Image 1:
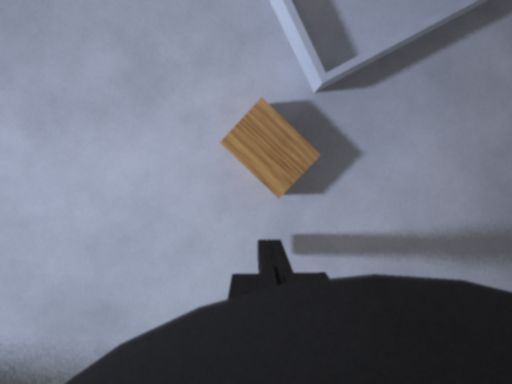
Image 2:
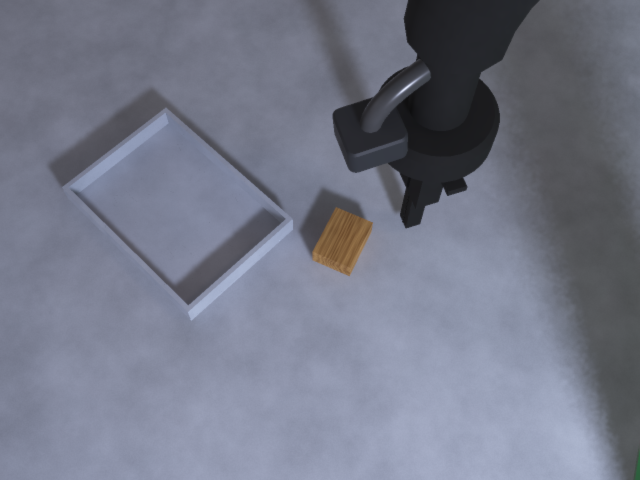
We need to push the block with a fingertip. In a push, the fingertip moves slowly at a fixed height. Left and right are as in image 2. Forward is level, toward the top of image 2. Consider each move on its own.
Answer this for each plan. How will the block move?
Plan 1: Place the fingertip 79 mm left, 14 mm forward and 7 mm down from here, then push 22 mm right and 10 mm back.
It slides, and turns clockwise by about 25° (seen from above).
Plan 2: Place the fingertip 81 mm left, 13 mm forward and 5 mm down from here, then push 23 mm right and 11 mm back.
It slides, and turns clockwise by about 25° (seen from above).
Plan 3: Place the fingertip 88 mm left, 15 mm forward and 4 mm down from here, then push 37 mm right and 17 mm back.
It slides, and turns clockwise by about 40° (seen from above).
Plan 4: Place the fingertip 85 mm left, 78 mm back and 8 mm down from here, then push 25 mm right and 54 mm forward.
It slides along with almost no turn.
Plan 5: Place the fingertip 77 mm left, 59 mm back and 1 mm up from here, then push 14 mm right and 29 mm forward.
It slides along with almost no turn.
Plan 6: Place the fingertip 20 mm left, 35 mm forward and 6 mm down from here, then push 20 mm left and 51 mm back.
It slides, and turns clockwise by about 30° (seen from above).
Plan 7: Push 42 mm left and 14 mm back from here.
It slides, and turns counterclockwise by about 5° (seen from above).
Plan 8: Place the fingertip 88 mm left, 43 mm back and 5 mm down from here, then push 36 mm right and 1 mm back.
It slides, and turns counterclockwise by about 20° (seen from above).
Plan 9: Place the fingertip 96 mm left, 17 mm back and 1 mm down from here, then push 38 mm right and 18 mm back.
It slides, and turns counterclockwise by about 50° (seen from above).
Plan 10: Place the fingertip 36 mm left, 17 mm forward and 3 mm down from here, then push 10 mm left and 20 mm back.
It slides along with almost no turn.
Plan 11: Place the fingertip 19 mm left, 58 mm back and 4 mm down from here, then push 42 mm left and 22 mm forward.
It slides, and turns clockwise by about 35° (seen from above).
